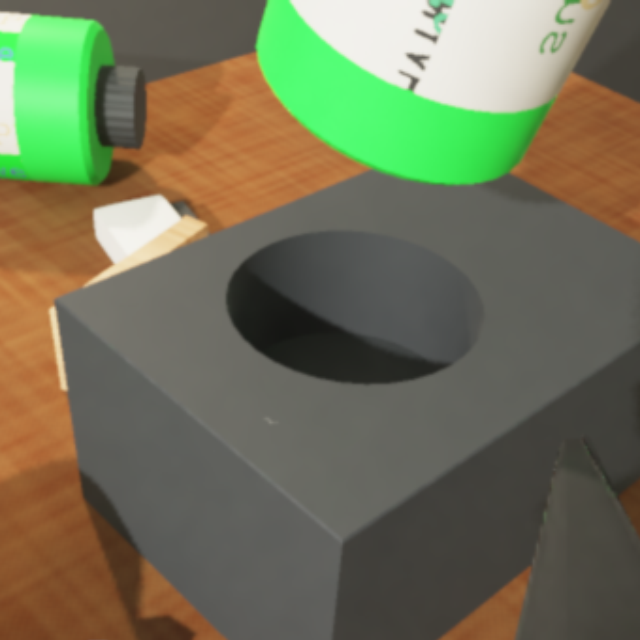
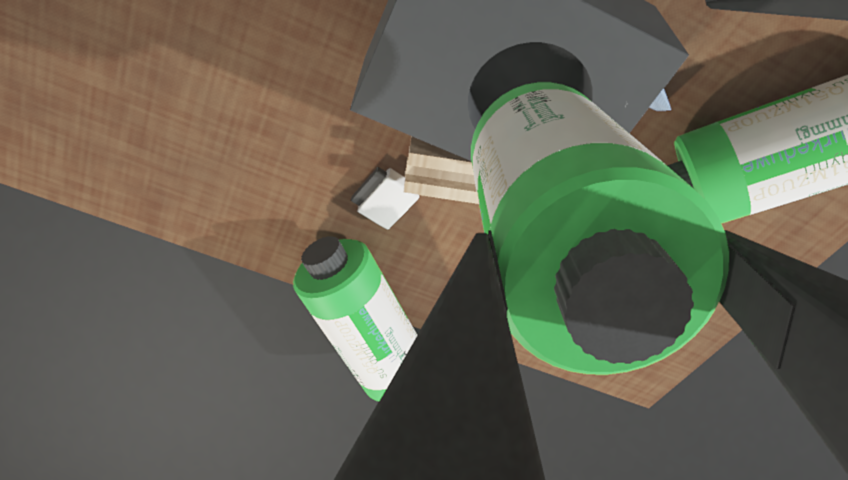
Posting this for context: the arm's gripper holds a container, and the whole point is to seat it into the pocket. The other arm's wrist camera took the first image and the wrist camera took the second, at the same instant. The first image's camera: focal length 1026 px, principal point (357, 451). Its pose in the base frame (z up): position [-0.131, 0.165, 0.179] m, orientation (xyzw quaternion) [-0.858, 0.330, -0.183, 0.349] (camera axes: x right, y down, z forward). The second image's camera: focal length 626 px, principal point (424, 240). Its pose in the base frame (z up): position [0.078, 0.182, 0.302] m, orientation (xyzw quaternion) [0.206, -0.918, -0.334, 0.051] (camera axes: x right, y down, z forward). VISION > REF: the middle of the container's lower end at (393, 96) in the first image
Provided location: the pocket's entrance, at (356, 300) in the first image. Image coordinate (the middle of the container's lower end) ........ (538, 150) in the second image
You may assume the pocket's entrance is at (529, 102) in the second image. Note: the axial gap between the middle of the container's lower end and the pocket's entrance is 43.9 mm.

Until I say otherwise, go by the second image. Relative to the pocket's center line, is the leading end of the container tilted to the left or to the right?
Left

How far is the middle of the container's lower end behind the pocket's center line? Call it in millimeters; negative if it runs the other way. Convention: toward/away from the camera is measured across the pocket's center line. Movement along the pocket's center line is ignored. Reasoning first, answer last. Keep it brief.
The second image: leading end at (538, 150), pocket at (529, 102)
The first image: leading end at (393, 96), pocket at (356, 300)
Let g be the gap along the axis, d the offset away from the second image's camera, and s the offset to the right in the second image
s ≈ 0.0 mm
In the second image it looks 17.8 mm out along the axis: 0.47 g + 0.89 d = 17.8
In the first image it looks 35.7 mm out along the axis: 0.82 g + 0.03 d - 0.58 s = 35.7
Solving: g = 43.6 mm, d = -3.1 mm
Final answer: -3.1

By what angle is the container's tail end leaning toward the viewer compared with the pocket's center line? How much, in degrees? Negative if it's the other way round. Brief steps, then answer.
If it were straight, the container would be seen about 32° from end-on
It's seen about 18° from end-on
Its tail end leans 32 - 18 = 14° toward the viewer, so its leading end points away from the viewer
Final answer: 14

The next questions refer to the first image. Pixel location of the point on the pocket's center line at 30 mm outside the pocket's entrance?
(369, 166)

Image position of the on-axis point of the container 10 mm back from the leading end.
(414, 45)

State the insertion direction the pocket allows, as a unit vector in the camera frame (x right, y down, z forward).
[-0.08, 0.72, 0.69]

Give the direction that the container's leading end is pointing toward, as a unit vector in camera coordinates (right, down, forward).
[-0.33, 0.59, 0.74]

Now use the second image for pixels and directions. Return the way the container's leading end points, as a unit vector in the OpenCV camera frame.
[0.02, -0.40, 0.92]

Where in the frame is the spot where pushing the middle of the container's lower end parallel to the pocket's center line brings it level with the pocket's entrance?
(528, 95)

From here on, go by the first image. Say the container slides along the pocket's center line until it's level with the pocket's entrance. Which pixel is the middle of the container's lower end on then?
(370, 302)

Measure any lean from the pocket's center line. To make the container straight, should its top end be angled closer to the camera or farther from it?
It should be angled farther from the camera.
